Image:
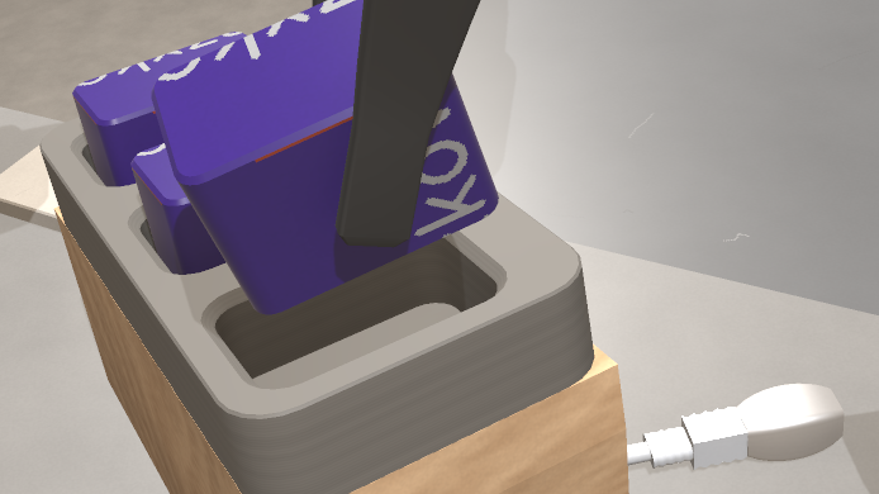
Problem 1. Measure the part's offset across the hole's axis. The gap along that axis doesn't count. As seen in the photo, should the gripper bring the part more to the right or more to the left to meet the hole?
It should bring it more to the left.
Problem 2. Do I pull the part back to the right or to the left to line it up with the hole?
left
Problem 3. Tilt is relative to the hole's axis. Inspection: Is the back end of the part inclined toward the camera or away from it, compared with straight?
The back end is inclined 15° toward the camera.
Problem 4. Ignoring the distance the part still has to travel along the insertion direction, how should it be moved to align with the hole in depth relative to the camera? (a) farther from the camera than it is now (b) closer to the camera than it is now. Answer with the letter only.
a
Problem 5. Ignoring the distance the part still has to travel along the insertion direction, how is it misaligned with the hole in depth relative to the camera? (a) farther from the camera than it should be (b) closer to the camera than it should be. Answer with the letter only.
b
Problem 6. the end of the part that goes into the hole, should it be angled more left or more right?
left
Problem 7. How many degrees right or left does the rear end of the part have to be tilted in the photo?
10° right.
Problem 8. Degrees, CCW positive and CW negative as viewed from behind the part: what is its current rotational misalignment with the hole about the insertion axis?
-13°
